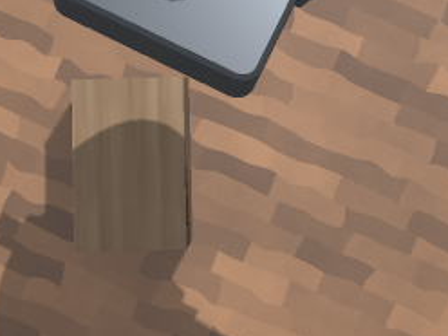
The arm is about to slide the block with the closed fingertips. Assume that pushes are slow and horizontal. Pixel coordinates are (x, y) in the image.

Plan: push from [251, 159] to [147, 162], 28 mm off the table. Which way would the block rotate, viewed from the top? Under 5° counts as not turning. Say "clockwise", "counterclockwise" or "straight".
straight
